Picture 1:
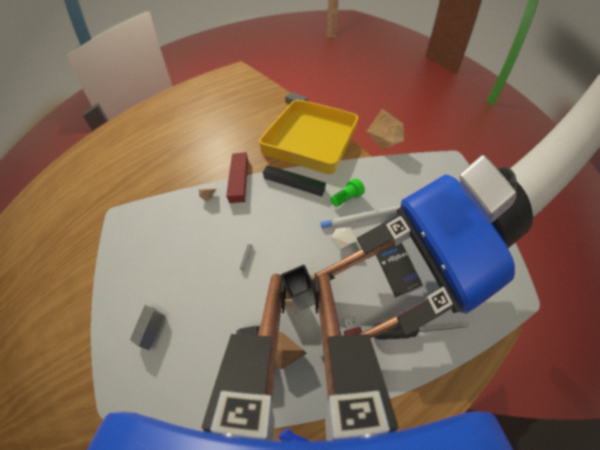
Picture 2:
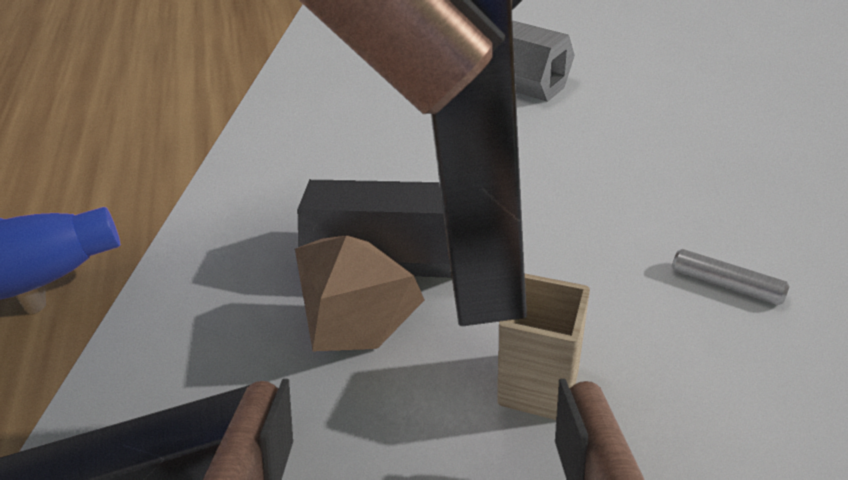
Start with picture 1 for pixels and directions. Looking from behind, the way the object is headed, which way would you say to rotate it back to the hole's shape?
Clockwise.

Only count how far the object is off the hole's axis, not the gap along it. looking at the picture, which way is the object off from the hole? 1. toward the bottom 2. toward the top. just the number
1

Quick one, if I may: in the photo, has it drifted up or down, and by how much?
Down, 11.0 mm

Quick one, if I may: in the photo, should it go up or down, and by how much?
Up, 11.0 mm

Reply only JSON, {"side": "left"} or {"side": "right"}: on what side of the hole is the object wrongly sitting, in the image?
{"side": "right"}

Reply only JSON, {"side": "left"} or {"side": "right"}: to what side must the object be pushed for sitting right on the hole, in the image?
{"side": "left"}

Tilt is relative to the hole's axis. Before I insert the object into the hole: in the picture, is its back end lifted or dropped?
Dropped

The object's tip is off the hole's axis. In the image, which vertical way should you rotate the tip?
Down

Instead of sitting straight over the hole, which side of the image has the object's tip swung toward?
Right

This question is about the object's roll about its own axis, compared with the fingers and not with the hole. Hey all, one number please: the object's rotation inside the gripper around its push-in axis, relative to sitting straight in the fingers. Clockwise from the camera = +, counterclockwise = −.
-24°
